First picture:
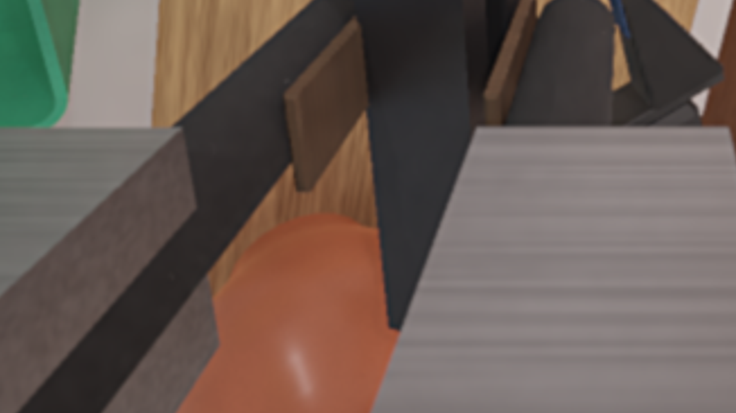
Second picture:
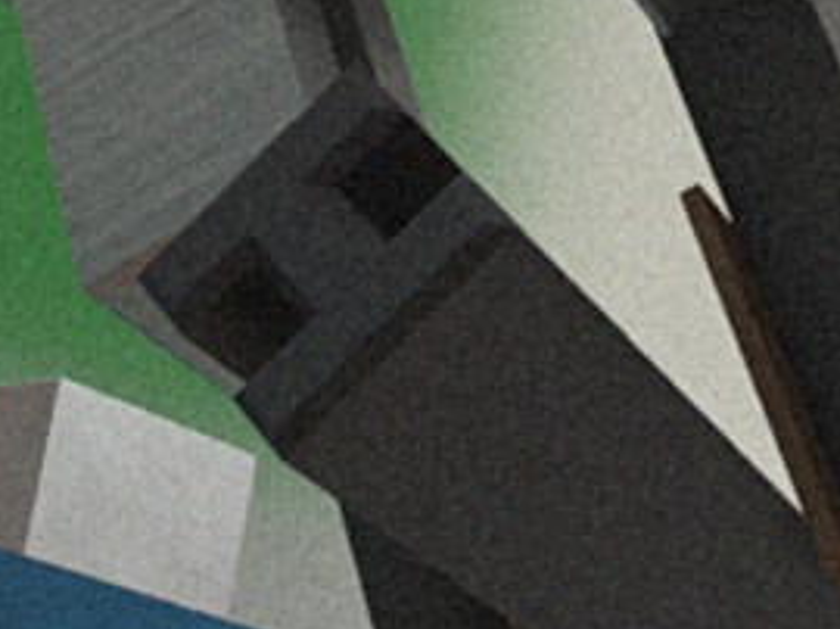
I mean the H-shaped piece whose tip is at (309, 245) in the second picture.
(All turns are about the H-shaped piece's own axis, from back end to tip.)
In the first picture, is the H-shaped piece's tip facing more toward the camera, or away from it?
away
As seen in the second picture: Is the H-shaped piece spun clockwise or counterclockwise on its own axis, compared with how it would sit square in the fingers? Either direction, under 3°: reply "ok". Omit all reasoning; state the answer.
counterclockwise
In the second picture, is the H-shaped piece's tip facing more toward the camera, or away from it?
toward
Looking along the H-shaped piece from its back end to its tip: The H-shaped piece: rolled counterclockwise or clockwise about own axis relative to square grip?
clockwise
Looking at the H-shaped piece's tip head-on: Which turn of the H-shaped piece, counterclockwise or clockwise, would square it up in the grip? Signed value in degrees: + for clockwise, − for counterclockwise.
19.3
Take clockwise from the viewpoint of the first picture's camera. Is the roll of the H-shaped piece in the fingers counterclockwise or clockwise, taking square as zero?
clockwise
